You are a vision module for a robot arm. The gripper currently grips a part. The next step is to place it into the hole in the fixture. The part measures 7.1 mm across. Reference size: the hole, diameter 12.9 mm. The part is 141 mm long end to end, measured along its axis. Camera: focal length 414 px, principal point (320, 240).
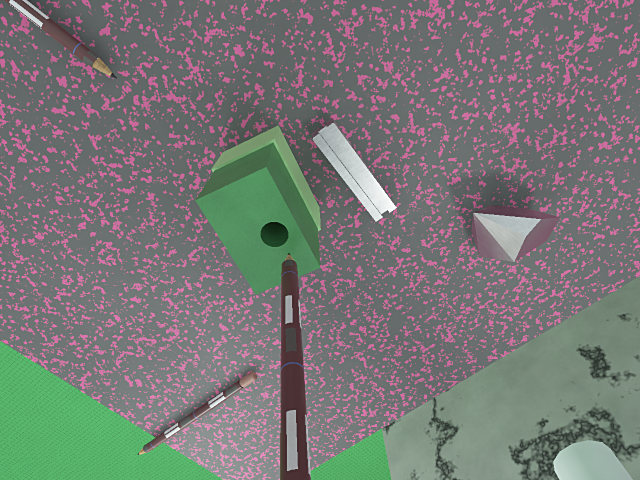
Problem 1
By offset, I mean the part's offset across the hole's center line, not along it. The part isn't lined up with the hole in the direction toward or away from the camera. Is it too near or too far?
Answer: Too far
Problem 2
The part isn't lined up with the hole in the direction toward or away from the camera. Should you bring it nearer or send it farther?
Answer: Nearer
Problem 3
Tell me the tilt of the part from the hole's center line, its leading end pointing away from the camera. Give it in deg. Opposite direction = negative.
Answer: 1
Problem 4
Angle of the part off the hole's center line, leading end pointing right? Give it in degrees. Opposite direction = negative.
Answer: -3
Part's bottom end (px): (289, 253)
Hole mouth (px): (274, 234)
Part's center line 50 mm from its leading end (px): (290, 319)
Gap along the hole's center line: 0 mm
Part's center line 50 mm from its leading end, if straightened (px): (284, 320)
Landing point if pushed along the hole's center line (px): (289, 253)
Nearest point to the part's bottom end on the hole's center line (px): (274, 234)
